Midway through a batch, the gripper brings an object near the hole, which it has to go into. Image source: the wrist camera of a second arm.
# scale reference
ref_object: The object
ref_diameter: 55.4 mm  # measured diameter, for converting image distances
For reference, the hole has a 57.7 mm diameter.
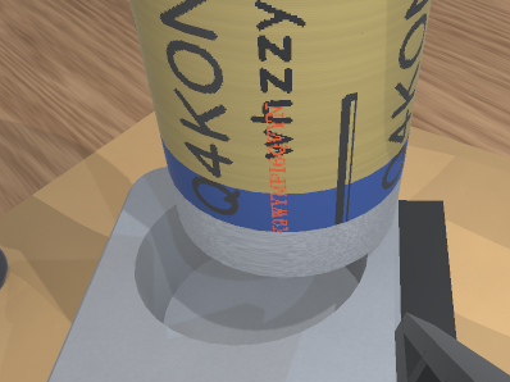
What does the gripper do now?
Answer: Swing the object's rear end 4° to the left, pivoting on its leading end. Move the object 11.1 mm to the left and 12.0 mm toward the viewer. Then guide it straight in.
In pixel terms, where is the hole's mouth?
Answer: (251, 250)
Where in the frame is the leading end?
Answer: (288, 202)
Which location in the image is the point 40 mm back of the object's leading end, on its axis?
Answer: (284, 51)
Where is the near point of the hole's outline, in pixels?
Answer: (263, 342)
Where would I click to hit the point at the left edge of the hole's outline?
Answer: (134, 268)
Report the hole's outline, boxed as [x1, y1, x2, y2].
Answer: [135, 177, 367, 344]
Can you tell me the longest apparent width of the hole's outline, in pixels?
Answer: 235 px
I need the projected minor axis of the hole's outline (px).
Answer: 165 px
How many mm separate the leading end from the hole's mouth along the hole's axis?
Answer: 3.3 mm
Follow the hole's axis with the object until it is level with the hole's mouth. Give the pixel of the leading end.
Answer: (289, 211)
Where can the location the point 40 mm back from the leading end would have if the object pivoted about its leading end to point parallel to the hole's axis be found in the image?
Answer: (269, 50)
